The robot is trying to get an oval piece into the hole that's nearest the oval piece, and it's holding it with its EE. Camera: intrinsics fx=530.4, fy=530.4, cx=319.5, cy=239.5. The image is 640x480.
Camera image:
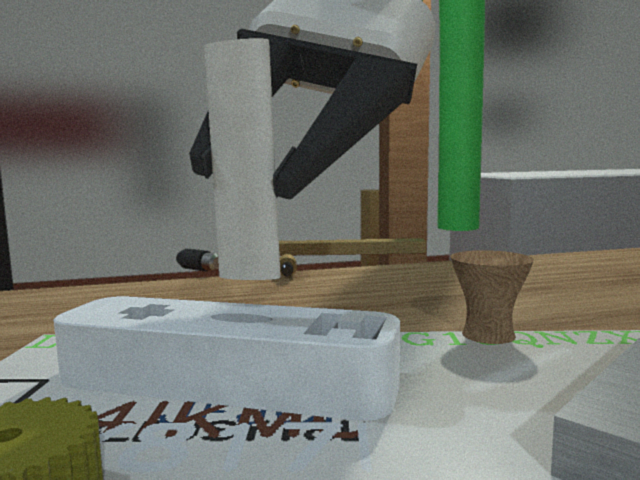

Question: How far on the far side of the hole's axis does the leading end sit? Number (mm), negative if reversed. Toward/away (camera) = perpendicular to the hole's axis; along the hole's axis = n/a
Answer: -4.0
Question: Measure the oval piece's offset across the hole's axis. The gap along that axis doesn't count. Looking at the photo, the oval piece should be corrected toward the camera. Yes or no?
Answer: No
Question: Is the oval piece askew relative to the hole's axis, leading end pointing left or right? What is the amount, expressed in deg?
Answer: 1° right
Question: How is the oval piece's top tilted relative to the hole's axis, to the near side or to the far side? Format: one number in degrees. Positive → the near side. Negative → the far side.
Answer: -1
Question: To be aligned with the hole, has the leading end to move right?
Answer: no
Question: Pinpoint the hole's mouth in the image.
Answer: (241,317)
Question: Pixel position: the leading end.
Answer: (249,276)
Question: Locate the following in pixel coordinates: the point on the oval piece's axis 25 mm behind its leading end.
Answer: (246,218)
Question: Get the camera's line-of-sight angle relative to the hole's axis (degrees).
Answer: 73
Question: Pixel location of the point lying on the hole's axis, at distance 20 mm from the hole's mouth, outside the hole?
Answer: (239,272)
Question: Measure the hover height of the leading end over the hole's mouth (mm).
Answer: 18.9
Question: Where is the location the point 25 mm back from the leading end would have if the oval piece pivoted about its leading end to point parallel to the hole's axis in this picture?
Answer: (247,218)
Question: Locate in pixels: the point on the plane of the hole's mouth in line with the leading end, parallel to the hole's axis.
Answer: (251,320)
